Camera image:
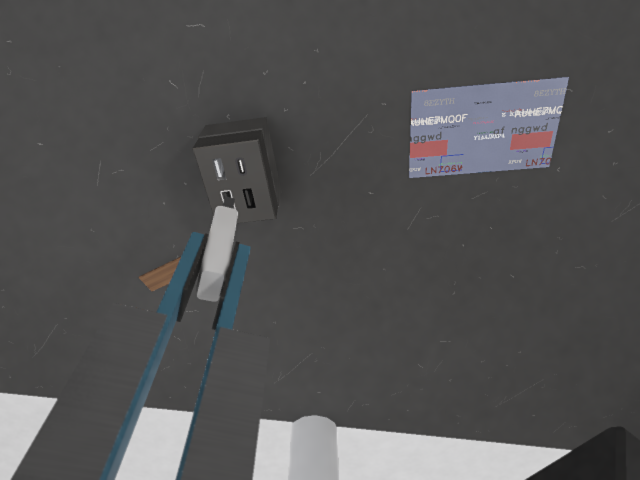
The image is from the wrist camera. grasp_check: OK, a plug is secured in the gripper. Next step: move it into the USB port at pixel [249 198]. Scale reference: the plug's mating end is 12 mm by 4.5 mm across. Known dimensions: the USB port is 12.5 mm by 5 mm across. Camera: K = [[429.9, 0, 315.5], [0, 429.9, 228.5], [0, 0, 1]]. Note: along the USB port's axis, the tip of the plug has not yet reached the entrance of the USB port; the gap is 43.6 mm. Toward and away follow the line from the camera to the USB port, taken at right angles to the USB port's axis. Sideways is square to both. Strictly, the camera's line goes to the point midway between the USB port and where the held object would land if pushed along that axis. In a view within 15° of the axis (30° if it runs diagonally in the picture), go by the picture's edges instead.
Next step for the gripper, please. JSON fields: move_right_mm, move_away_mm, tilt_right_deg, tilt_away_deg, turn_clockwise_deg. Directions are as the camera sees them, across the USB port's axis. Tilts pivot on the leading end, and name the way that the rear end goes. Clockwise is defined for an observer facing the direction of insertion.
{"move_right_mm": 8.8, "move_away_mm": 16.9, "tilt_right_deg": -4, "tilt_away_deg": 2, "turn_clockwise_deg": -26}
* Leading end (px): x=227, y=208
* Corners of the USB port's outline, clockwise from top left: x=242, y=189, x=251, y=188, x=256, y=207, x=247, y=208
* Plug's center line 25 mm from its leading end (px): x=220, y=239
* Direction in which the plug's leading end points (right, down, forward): [-0.07, -0.54, 0.84]
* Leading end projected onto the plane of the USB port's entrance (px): x=241, y=167
